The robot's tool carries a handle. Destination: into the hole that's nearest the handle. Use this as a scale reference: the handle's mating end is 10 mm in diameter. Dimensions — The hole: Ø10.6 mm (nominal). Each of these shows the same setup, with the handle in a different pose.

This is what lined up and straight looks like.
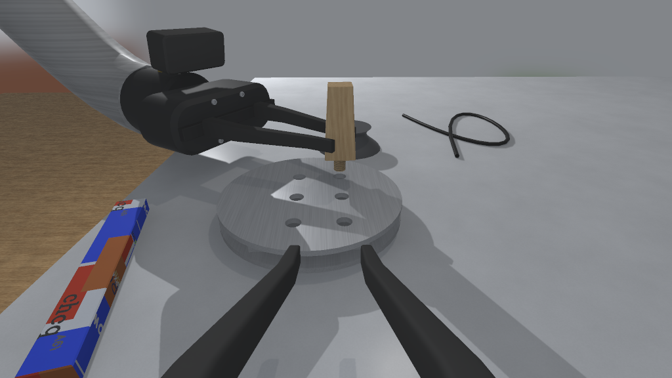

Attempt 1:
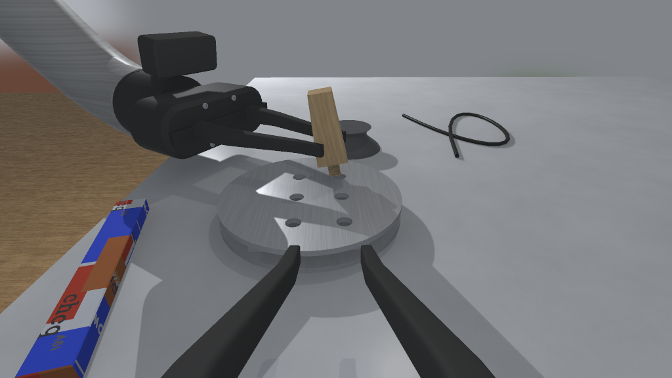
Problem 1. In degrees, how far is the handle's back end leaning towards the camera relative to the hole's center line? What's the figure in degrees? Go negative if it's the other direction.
-1
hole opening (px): (339, 176)
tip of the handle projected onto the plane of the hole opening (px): (335, 176)
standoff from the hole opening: 3 mm

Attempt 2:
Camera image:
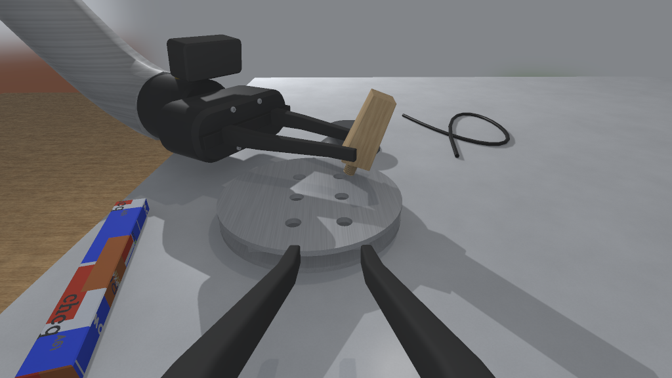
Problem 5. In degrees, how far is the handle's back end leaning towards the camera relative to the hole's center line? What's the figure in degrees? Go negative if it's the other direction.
4
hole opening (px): (339, 176)
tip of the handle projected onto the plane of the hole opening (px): (348, 176)
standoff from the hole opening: 4 mm

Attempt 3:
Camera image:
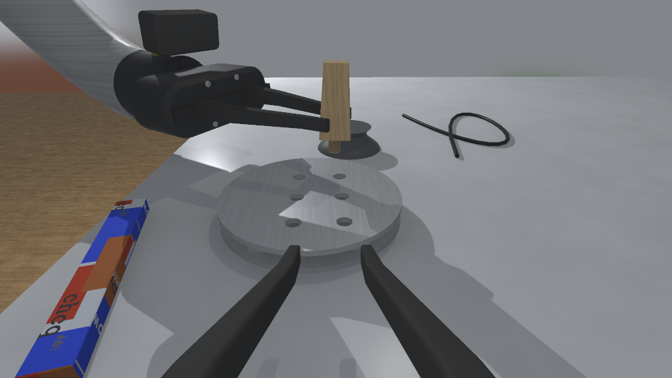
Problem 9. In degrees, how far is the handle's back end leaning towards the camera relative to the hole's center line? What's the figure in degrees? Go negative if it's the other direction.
-2
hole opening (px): (339, 176)
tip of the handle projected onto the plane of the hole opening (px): (334, 174)
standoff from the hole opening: 21 mm

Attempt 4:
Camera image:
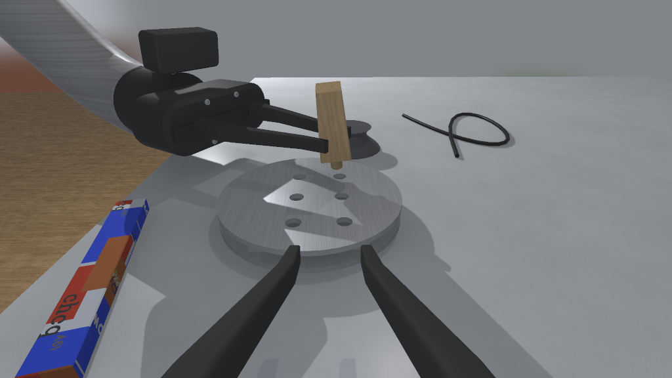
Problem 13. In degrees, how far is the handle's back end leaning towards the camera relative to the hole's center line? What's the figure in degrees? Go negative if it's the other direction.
11
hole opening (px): (339, 176)
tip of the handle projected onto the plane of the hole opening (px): (336, 175)
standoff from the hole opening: 8 mm

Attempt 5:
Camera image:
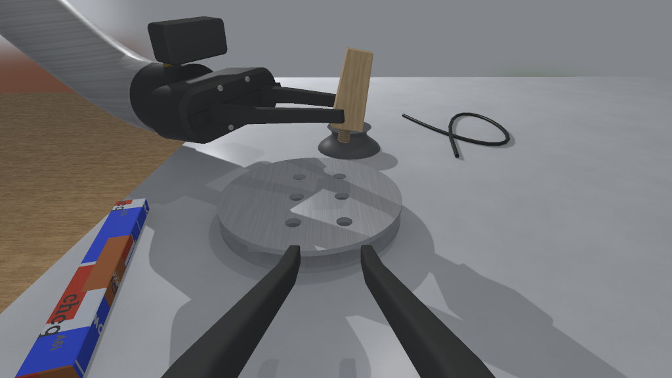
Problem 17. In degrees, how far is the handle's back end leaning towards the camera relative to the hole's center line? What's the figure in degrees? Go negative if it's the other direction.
-2
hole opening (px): (339, 176)
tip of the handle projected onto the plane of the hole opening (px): (342, 173)
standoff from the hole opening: 29 mm

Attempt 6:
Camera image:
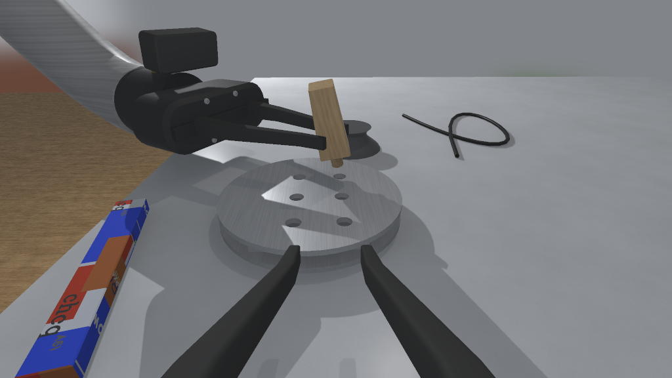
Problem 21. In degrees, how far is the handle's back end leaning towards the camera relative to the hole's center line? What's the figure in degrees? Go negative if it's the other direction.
8
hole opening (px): (339, 176)
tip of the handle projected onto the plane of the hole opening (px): (337, 174)
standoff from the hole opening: 9 mm

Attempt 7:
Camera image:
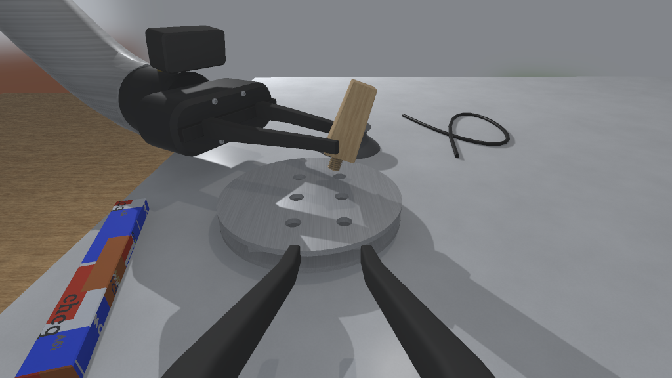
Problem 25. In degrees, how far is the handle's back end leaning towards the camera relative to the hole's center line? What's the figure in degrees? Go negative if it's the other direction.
-4
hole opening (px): (339, 176)
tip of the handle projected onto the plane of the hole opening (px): (333, 180)
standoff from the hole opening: 11 mm
